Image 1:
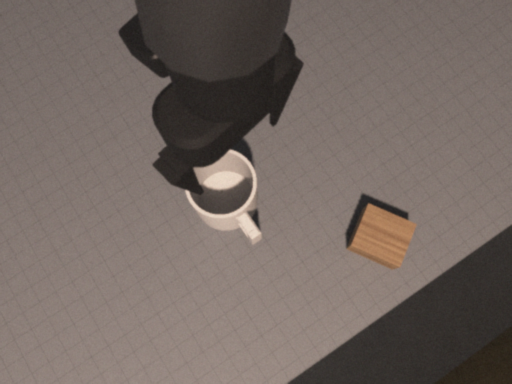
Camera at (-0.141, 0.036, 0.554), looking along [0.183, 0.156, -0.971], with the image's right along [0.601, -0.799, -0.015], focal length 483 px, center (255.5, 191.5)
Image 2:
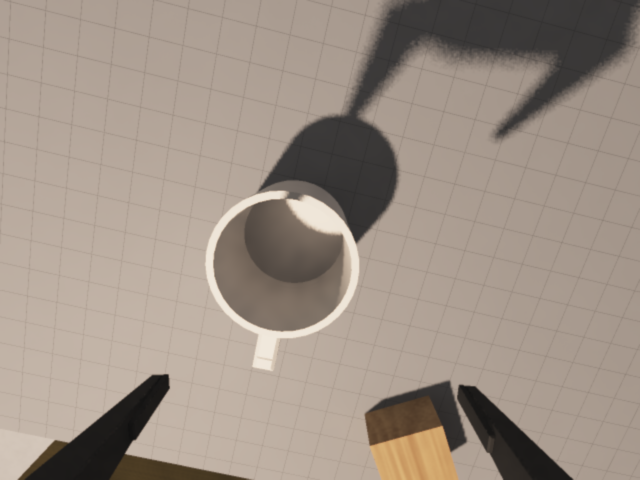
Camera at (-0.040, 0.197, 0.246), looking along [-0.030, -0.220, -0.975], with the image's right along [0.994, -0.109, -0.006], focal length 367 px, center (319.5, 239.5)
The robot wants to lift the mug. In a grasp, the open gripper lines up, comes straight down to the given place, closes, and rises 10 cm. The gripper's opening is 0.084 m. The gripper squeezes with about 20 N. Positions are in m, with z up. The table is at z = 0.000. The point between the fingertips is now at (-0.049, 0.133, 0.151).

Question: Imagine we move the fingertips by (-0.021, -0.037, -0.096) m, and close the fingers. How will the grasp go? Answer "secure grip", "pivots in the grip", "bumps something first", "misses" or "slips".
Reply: secure grip

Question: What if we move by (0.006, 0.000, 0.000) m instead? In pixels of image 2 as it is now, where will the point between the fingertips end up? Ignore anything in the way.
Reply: (333, 384)
